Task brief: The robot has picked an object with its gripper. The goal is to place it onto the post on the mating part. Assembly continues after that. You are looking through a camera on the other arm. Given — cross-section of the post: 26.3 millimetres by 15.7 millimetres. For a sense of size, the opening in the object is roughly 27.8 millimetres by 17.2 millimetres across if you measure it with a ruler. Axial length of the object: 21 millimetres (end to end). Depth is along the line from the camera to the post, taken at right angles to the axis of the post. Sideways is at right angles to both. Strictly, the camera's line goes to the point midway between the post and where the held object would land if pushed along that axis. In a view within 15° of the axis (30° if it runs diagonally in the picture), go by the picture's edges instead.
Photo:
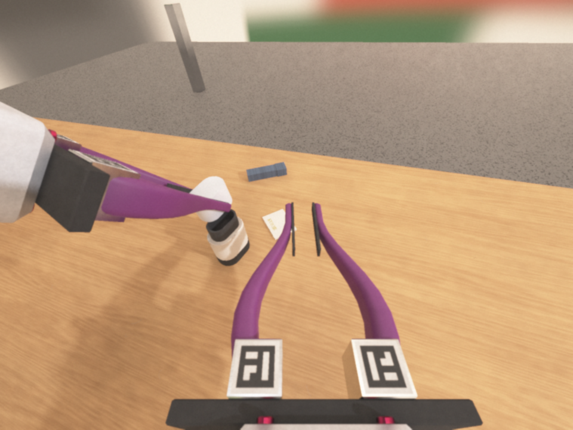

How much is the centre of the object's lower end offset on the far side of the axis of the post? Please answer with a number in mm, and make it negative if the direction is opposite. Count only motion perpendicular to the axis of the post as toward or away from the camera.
14.0
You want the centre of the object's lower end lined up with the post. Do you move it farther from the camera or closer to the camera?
closer
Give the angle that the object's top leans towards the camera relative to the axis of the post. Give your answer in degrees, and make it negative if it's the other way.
3
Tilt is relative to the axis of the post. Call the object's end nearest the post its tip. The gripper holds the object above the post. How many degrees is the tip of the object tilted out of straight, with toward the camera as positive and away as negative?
-3°
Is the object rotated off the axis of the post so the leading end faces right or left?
right
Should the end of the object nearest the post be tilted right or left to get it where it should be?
left
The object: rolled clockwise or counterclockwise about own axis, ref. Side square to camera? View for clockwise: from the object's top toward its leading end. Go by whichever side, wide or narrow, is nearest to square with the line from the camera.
counterclockwise
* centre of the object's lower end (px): [215, 207]
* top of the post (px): [221, 219]
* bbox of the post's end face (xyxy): [205, 208, 235, 232]
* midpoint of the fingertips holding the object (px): [217, 202]
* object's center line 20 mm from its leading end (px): [206, 190]
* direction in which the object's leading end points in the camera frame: [0.10, 0.60, 0.80]
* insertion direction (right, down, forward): [0.05, 0.67, 0.74]
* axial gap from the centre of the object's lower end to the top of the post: 1.7 mm
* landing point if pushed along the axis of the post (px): [216, 208]
